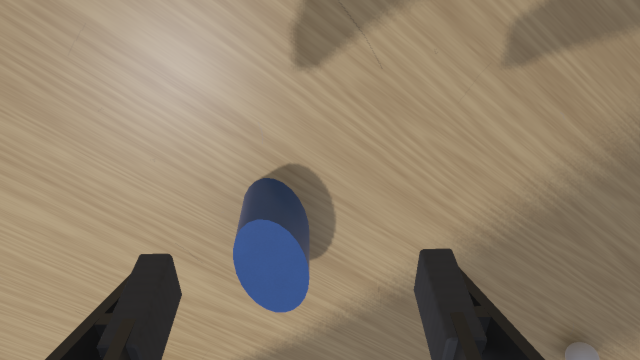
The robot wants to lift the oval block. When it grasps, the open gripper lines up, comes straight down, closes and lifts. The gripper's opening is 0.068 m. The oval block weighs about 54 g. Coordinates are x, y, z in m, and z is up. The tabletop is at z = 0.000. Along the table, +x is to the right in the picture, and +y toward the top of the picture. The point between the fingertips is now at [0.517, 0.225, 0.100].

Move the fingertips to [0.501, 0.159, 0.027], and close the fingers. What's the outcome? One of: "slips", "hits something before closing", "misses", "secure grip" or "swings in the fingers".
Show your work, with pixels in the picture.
Open fingertips: [205, 263] and [340, 261]
Their height above the table: 0.027 m
Way in: clear.
The fingers overlap it by 0.007 m from their tips.
Width at the pads: 0.036 m
Once gripped, the pads press on it head-on.
Weight: about 54 g
Center of mass: [274, 246], 0.002 m horizontally from the middle of where it's gripped
The pads can hold that.
Answer: secure grip

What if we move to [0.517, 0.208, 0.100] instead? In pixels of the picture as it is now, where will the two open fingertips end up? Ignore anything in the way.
[187, 314] and [409, 310]
